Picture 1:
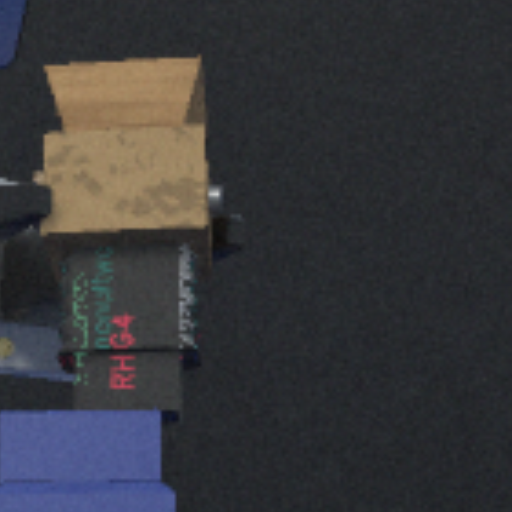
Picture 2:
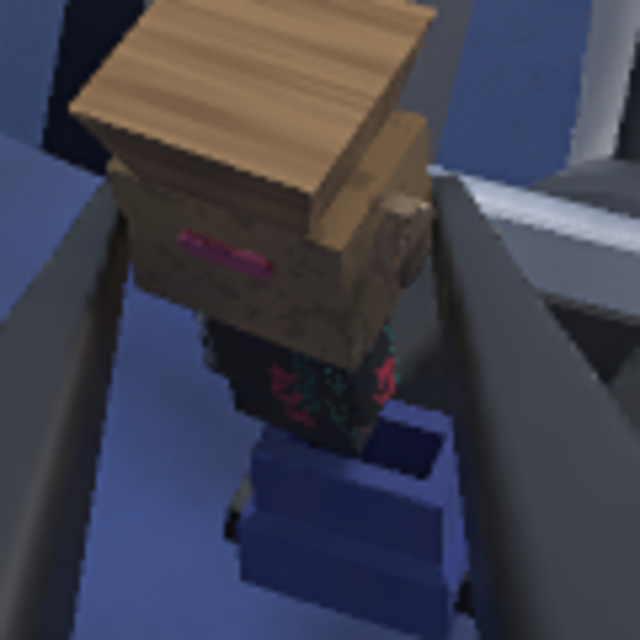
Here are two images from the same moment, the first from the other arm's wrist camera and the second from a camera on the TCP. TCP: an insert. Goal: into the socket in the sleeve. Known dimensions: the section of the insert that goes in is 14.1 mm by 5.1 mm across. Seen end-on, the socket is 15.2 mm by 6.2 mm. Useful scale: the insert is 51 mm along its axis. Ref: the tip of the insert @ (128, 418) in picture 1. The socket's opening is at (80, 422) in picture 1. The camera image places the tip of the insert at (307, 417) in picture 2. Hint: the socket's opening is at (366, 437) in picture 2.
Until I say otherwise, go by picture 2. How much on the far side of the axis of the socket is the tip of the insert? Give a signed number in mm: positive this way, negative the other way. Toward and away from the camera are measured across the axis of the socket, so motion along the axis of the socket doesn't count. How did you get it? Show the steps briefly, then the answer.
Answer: Picture 2: tip at (307, 417), socket at (366, 437)
Picture 1: tip at (128, 418), socket at (80, 422)
Let g be the gap along the axis, d the offset away from picture 2's camera, and s the offset to the right in picture 2
s ≈ -6.0 mm
In picture 2 it looks 2.1 mm out along the axis: 0.62 g + 0.78 d + 0.02 s = 2.1
In picture 1 it looks 0.5 mm out along the axis: 0.96 g + 0.26 d + 0.1 s = 0.5
Solving: g = 0.5 mm, d = 2.5 mm
Final answer: 2.5
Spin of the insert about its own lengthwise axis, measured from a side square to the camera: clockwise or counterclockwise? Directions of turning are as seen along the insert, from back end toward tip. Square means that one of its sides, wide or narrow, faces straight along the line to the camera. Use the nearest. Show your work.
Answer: Across its tip, its midline runs from (250, 395) to (365, 440)
Square to the camera, that would run from (242, 426) to (372, 407)
So it's rolled about 35° clockwise
Final answer: clockwise
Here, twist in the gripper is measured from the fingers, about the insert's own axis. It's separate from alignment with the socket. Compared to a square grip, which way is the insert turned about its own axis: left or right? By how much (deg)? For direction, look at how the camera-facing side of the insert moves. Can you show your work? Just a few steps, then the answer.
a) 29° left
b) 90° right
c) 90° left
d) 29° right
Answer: Across its tip, its midline runs from (250, 395) to (365, 440)
Square in the fingers, that would run from (242, 420) to (372, 413)
So it's rolled about 29° left
Final answer: a
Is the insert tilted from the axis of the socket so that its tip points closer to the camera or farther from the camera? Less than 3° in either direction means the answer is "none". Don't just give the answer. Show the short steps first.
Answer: If it were straight, the insert would be seen about 39° from end-on
It's seen about 35° from end-on
Its back end leans 39 - 35 = 4° closer to the camera, so its tip points farther from the camera
Final answer: farther
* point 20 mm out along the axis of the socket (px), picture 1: (79, 284)
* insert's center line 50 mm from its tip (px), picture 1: (130, 112)
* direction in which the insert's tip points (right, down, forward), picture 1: [-0.01, 0.95, -0.30]
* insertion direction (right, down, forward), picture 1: [0.01, 0.98, -0.21]
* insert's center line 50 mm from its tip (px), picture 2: (256, 71)
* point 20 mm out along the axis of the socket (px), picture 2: (366, 304)
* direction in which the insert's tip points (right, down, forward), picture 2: [0.08, 0.69, 0.72]
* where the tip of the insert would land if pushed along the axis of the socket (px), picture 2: (307, 420)
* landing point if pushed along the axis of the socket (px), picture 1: (128, 421)
